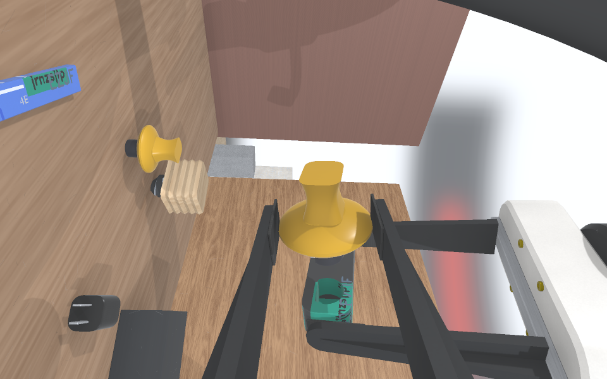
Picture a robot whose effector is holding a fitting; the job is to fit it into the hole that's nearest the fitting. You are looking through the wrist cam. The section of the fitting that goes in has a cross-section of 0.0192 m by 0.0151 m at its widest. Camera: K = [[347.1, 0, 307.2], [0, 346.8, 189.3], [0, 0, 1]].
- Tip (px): (327, 254)
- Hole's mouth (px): (326, 290)
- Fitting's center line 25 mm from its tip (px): (324, 217)
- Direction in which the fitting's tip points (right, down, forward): [0.08, 0.87, 0.49]
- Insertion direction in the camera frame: [0.08, 0.87, 0.49]
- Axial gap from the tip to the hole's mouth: 19 mm
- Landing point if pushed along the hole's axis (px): (328, 280)
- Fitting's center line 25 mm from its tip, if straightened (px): (324, 217)
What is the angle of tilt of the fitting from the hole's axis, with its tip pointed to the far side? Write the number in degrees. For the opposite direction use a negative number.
0
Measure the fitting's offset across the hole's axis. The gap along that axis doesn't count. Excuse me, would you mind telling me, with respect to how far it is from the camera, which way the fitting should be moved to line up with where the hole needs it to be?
Nearer the camera
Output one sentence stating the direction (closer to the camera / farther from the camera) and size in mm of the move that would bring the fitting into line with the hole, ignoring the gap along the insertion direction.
Move it 8 mm closer to the camera.
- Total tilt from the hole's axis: 0°
